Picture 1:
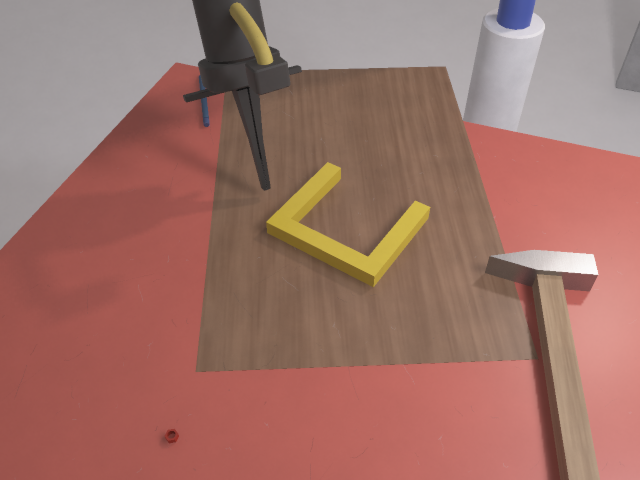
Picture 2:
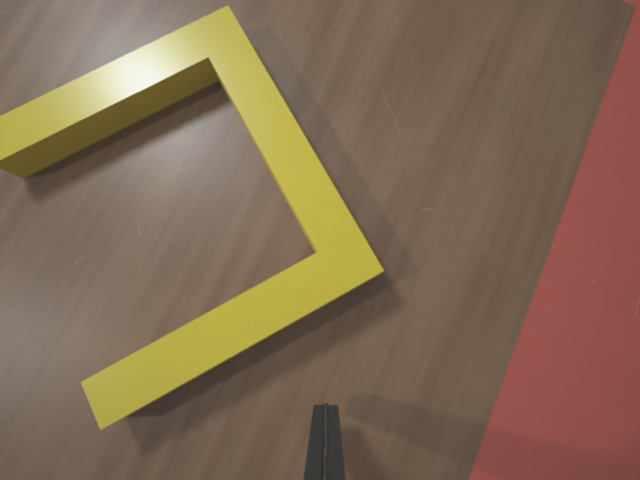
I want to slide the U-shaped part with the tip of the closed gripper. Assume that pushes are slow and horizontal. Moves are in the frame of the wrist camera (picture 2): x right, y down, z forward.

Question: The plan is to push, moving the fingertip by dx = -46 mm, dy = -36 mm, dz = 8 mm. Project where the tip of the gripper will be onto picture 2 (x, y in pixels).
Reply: (203, 308)

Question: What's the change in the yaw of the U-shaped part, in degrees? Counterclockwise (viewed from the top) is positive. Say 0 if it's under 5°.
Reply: -10
